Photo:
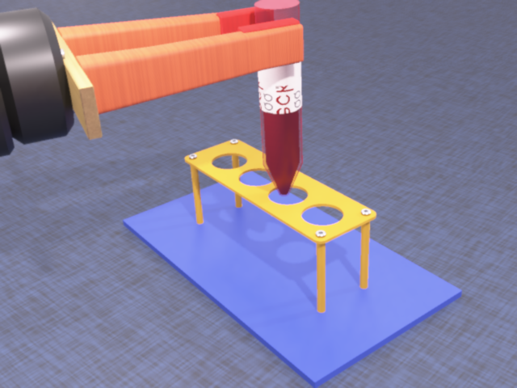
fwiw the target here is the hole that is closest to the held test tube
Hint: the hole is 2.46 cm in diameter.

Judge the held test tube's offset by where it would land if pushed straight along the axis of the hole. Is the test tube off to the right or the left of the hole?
It's off to the left.
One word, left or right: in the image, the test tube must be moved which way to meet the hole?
right
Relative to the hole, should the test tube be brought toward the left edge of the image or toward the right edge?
It should be brought toward the right edge.
